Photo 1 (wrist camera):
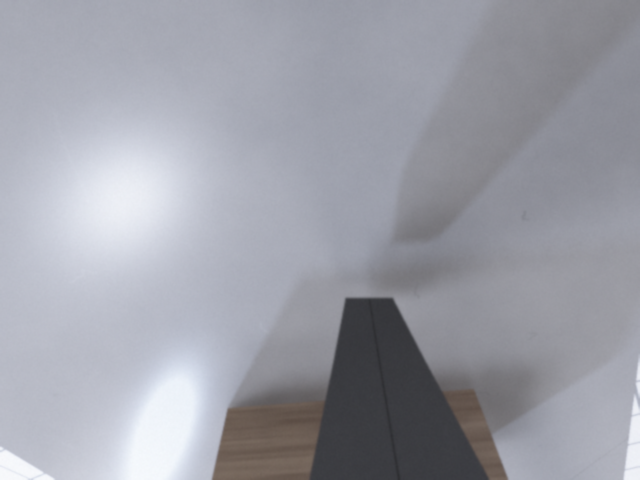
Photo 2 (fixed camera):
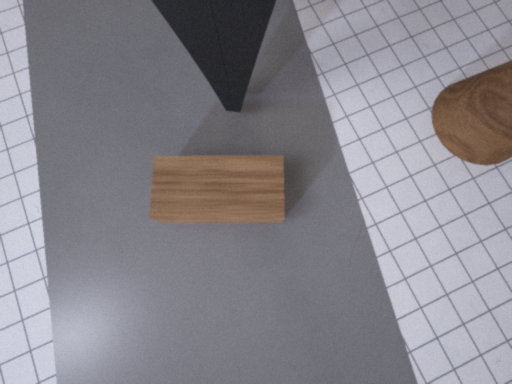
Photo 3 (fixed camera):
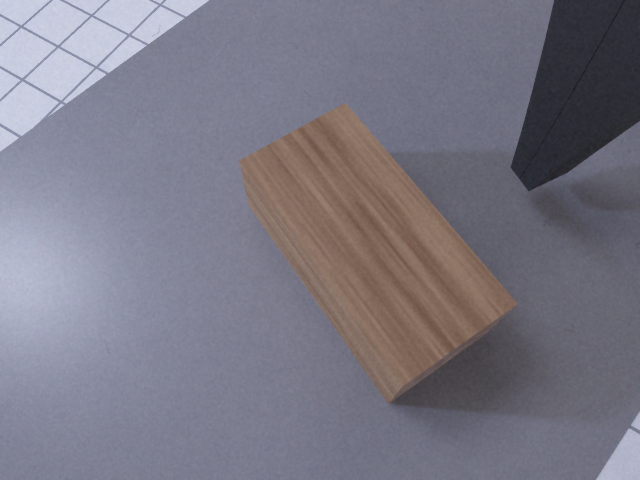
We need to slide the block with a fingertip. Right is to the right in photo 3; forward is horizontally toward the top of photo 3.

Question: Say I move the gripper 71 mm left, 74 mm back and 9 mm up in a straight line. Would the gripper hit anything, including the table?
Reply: Yes.
